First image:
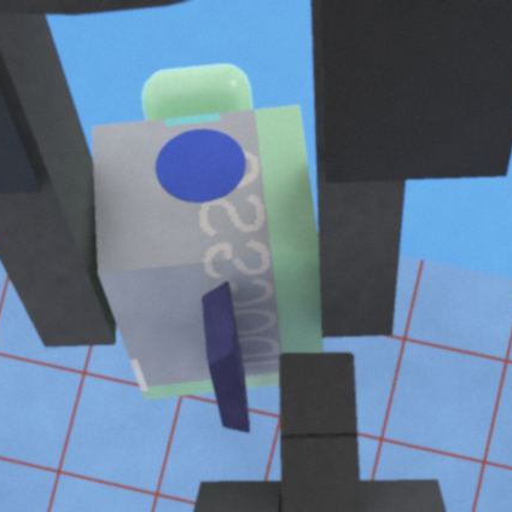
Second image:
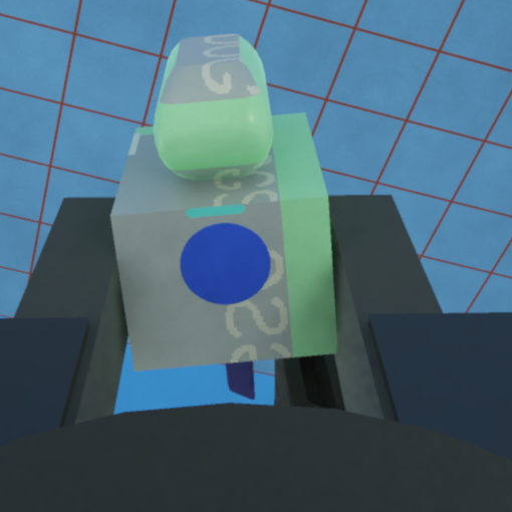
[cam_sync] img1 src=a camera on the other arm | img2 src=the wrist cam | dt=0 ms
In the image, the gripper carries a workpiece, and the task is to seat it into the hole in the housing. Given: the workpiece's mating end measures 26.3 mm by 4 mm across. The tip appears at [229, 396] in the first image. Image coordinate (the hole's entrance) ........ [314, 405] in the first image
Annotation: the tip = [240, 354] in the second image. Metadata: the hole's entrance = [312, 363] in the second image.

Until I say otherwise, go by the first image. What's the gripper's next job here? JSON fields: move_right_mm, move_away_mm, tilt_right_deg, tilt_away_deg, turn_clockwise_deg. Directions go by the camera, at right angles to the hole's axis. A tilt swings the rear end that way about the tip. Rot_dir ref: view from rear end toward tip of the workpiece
{"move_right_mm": 11.6, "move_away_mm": -0.6, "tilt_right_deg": 5, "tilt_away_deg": -1, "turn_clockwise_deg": -2}
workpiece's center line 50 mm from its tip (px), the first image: [202, 112]
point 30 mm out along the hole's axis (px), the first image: [308, 223]
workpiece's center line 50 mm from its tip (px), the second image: [208, 51]
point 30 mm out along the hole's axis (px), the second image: [317, 191]
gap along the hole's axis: 1.8 mm
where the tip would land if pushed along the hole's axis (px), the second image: [240, 364]
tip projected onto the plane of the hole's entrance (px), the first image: [229, 408]

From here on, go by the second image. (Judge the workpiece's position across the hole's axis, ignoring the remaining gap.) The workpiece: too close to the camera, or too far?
Too close

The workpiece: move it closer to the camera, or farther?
Farther
